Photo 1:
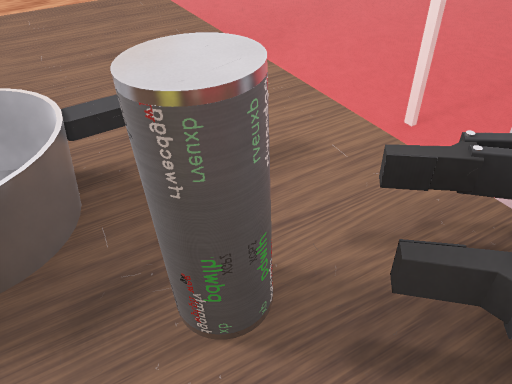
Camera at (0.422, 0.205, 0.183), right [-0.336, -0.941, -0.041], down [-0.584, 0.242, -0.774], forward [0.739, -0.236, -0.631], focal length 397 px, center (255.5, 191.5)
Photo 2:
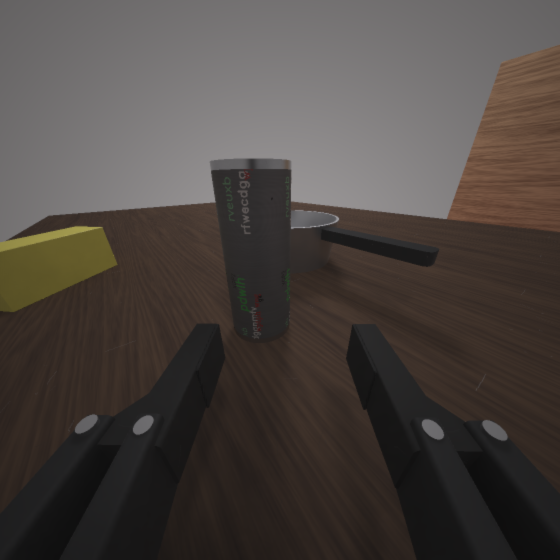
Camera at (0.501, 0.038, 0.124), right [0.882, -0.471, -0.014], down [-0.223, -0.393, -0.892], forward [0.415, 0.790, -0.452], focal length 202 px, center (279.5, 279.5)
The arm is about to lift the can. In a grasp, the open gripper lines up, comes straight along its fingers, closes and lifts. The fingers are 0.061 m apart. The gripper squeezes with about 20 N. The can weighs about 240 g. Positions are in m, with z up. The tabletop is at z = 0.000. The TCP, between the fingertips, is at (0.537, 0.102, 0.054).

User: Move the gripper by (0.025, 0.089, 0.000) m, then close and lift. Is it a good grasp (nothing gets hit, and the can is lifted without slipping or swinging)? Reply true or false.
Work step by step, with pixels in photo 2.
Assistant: Open fingertips: (225, 268) and (294, 268)
Their height above the table: 0.053 m
Way in: clear.
The fingers overlap it by 0.036 m from their tips.
Width at the pads: 0.052 m
Once gripped, the pads press on it head-on.
Weight: about 240 g
Center of mass: (257, 257)
The pads can hold that.
Answer: true

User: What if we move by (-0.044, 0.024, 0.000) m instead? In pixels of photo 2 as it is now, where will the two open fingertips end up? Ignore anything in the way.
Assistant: (120, 342) and (244, 342)

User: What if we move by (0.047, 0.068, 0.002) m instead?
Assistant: (257, 269) and (330, 269)

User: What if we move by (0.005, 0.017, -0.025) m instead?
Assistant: (229, 351) and (328, 352)

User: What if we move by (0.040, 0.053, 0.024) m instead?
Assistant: (254, 250) and (339, 249)
